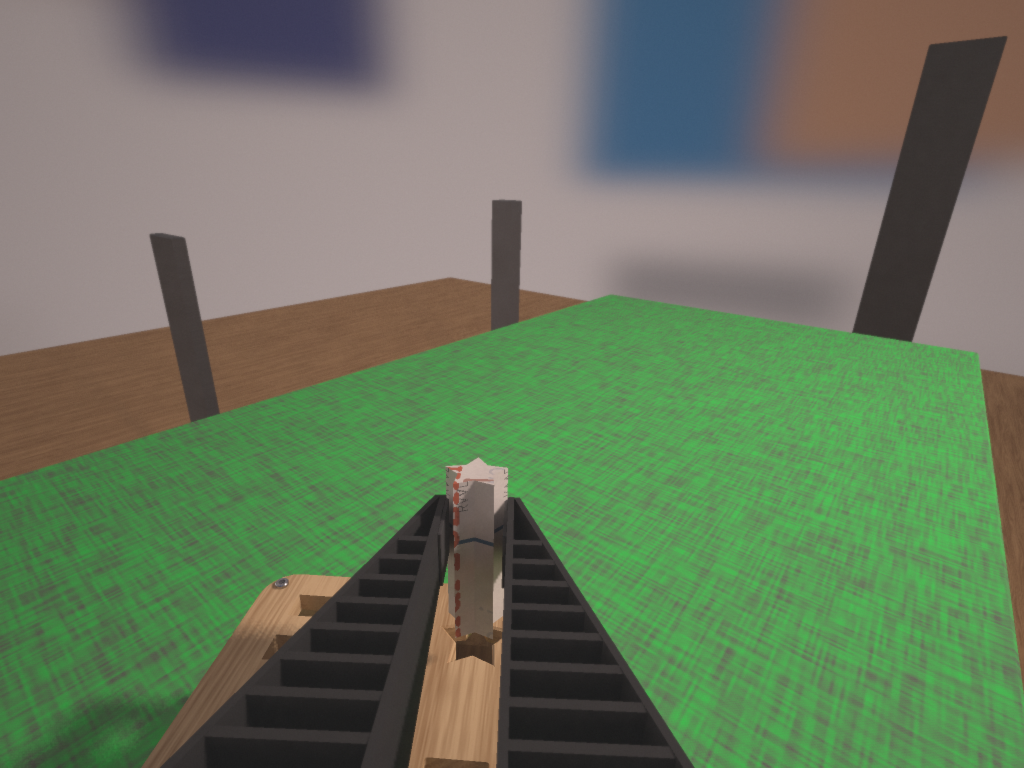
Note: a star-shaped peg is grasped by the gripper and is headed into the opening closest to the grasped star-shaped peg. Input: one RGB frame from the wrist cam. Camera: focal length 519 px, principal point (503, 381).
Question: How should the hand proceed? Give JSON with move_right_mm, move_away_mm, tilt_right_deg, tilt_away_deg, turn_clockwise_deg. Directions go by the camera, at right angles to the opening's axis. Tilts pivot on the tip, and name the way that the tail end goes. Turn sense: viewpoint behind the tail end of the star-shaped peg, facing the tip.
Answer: {"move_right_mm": -0.4, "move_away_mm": 9.4, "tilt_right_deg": 0, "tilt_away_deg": -4, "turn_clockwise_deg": 2}
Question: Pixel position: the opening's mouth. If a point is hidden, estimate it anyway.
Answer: (474, 637)
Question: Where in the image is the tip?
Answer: (476, 619)
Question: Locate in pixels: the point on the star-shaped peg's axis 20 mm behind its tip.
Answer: (476, 557)
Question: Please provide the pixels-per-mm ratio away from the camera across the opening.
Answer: 2.7
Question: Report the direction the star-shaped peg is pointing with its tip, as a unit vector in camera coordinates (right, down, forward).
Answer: [-0.01, 0.96, 0.29]
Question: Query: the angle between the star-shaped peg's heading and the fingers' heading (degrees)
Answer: 96
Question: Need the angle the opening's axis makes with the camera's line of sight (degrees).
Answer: 43
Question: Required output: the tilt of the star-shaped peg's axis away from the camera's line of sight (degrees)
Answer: 49
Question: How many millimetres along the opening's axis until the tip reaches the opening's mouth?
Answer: 17 mm
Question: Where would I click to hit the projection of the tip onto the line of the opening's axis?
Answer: (474, 594)
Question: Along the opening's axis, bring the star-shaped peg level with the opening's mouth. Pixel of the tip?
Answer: (476, 664)
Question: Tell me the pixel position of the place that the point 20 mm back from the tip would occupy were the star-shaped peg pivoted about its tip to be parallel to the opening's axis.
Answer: (476, 561)
